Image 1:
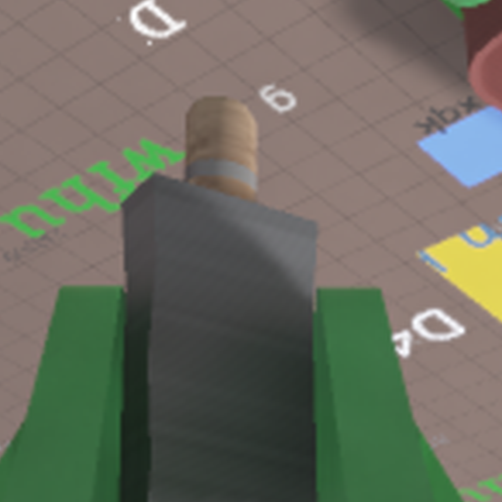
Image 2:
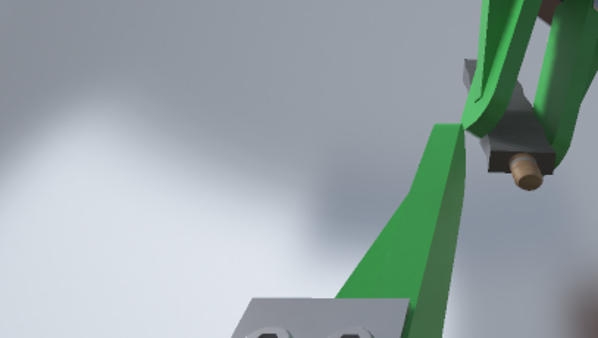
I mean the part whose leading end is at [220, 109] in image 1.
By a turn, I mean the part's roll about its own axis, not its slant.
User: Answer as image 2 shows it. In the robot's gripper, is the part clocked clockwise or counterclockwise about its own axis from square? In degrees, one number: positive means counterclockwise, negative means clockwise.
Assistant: 30
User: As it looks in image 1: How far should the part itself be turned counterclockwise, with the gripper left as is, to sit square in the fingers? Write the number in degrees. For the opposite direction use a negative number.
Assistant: 30
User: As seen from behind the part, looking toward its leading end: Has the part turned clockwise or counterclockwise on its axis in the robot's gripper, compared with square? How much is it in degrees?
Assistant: Clockwise, 30 degrees
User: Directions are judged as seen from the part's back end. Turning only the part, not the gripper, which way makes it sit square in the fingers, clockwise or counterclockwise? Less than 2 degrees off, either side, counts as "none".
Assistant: Counterclockwise
